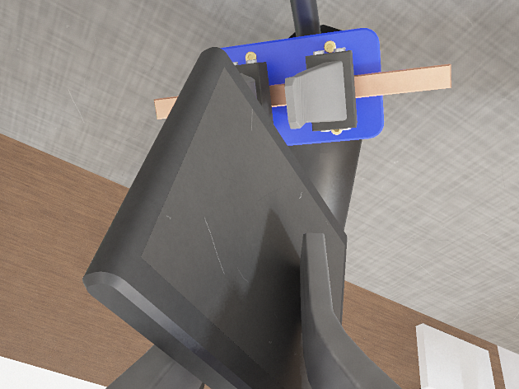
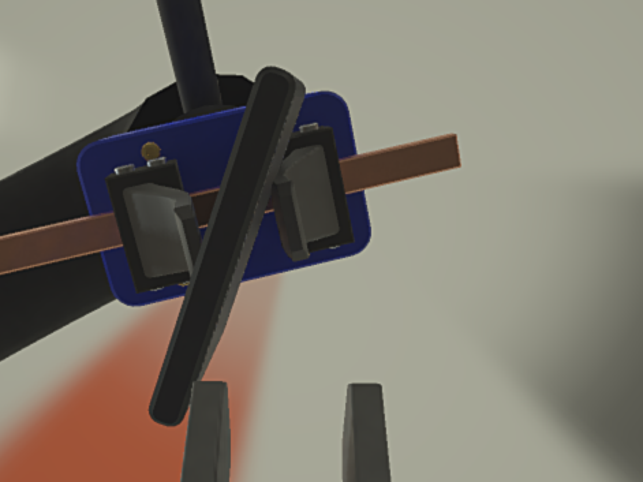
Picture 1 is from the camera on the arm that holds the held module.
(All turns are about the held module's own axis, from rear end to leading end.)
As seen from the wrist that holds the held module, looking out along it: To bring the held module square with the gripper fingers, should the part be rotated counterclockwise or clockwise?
Clockwise
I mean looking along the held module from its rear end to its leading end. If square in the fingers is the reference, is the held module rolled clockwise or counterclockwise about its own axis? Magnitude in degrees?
32° counterclockwise
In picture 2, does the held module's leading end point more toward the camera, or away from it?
Toward
